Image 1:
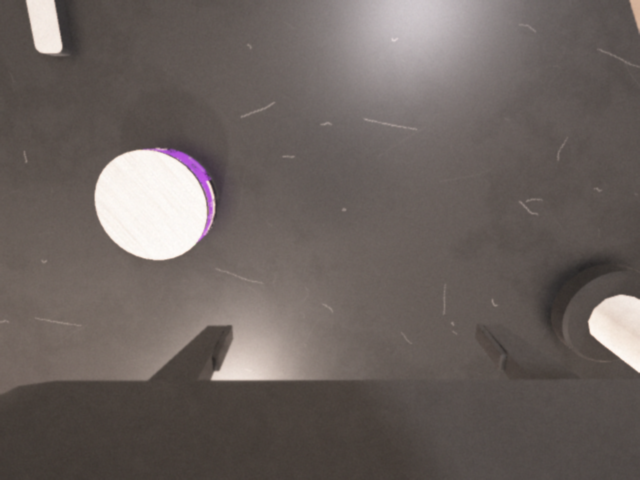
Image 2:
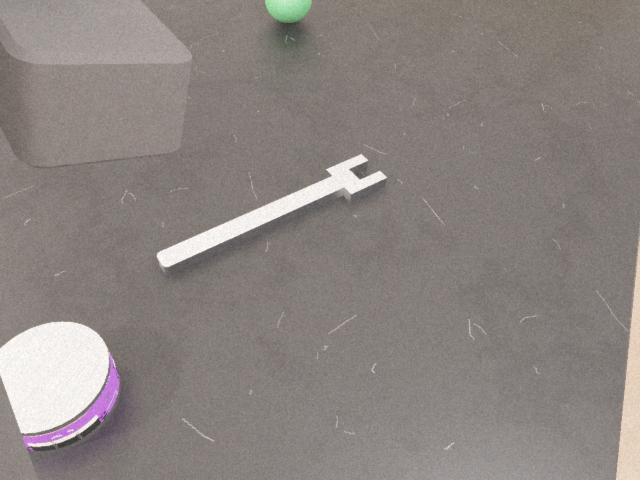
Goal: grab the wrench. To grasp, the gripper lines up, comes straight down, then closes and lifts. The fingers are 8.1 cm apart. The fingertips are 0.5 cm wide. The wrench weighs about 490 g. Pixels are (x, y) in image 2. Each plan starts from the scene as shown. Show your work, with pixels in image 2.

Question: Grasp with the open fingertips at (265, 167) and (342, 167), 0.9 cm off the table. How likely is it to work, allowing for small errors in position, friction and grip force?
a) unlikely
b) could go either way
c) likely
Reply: Way in: a finger hits the wrench at (343, 164).
Answer: a

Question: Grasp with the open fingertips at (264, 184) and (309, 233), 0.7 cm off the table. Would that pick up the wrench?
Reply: Way in: clear.
The fingers overlap it by 0.4 cm from their tips.
Width at the pads: 1.9 cm
Once gripped, the pads press on it head-on.
Weight: about 490 g
Center of mass: (286, 209), 0.1 cm horizontally from the middle of where it's gripped
The pads can hold that.
Answer: Yes

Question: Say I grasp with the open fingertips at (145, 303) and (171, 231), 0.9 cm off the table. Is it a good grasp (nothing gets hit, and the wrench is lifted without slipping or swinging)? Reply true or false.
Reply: Way in: clear.
The fingers overlap it by 0.2 cm from their tips.
They only catch its edge, so the first finger pushes it aside.
Answer: false

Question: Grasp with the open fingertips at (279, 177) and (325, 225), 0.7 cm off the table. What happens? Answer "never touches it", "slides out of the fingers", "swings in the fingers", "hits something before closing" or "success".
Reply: Way in: clear.
The fingers overlap it by 0.4 cm from their tips.
Width at the pads: 1.9 cm
Once gripped, the pads press on it head-on.
Weight: about 490 g
Center of mass: (286, 209), 1.8 cm horizontally from the middle of where it's gripped
The pads can hold that.
Answer: success

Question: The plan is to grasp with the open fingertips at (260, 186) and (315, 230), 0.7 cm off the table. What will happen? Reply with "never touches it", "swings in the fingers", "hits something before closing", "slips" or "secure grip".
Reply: Way in: clear.
The fingers overlap it by 0.4 cm from their tips.
Width at the pads: 2.0 cm
Once gripped, the pads press on it about 10° from head-on.
Weight: about 490 g
Center of mass: (286, 209), 0.2 cm horizontally from the middle of where it's gripped
The pads can hold that.
Answer: secure grip

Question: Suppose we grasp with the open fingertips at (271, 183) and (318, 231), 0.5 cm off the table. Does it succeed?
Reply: Way in: clear.
The fingers overlap it by 0.7 cm from their tips.
Width at the pads: 1.9 cm
Once gripped, the pads press on it head-on.
Weight: about 490 g
Center of mass: (286, 209), 0.9 cm horizontally from the middle of where it's gripped
The pads can hold that.
Answer: Yes
